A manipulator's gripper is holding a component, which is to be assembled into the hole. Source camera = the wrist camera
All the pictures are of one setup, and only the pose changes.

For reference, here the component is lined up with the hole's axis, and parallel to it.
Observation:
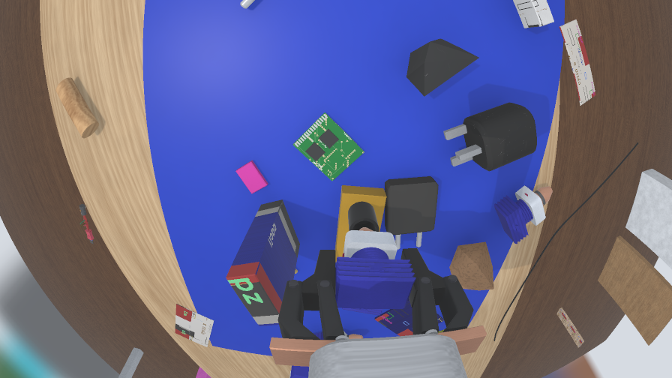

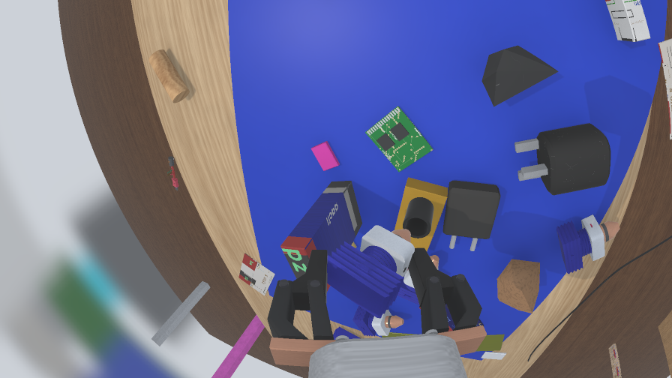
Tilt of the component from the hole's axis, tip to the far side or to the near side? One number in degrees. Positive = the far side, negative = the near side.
1
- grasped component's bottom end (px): (406, 233)

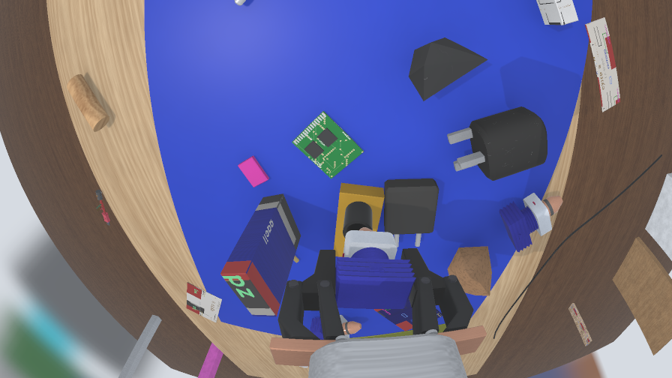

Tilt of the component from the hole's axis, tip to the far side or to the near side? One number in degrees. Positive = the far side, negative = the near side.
6
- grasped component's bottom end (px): (364, 231)

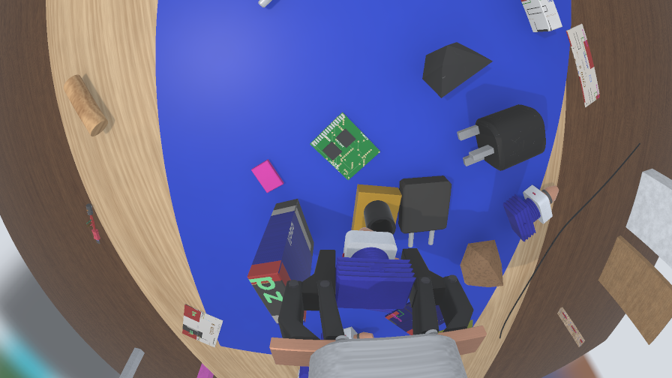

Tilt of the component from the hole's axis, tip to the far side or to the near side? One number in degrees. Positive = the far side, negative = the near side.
0
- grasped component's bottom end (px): (364, 231)

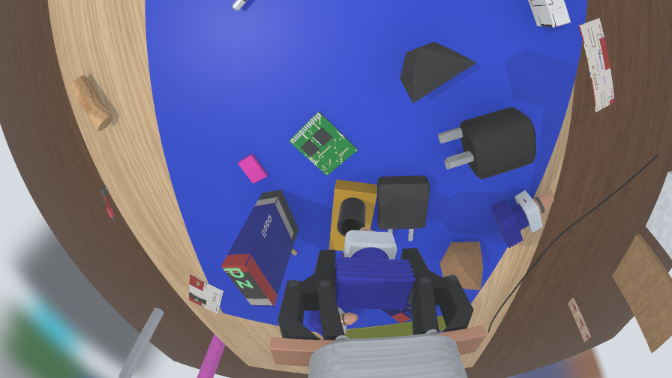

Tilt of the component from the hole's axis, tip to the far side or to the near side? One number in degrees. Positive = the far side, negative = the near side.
8
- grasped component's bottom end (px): (364, 231)

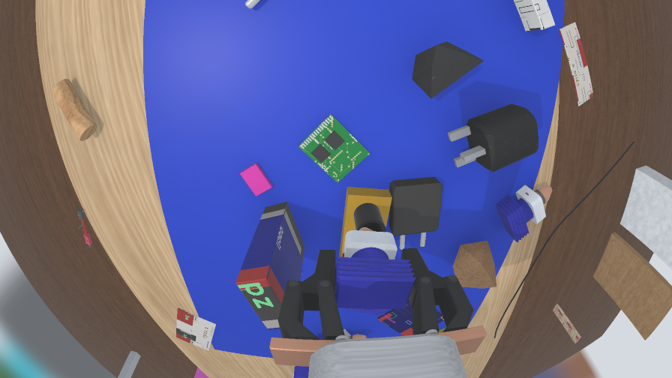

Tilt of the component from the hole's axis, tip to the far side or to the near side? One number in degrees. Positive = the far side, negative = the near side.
0
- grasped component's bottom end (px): (364, 231)

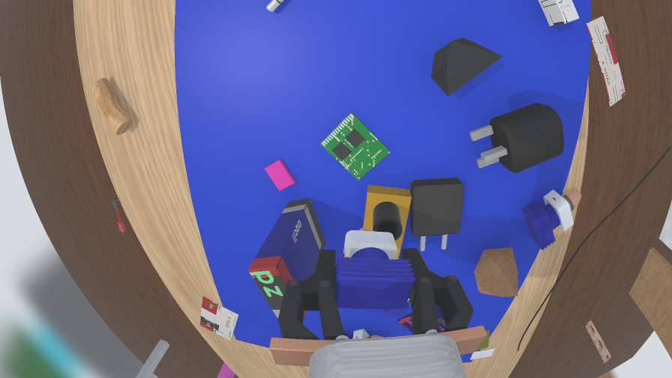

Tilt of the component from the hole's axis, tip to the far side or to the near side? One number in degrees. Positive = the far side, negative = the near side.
-1
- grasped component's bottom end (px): (364, 231)

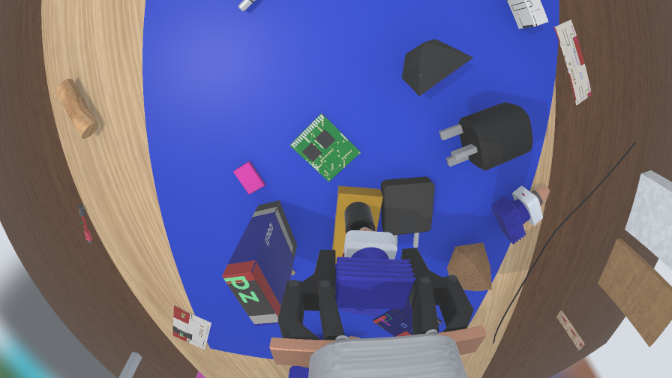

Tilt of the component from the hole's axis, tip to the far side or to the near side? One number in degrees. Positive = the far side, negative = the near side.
-1
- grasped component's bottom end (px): (364, 231)
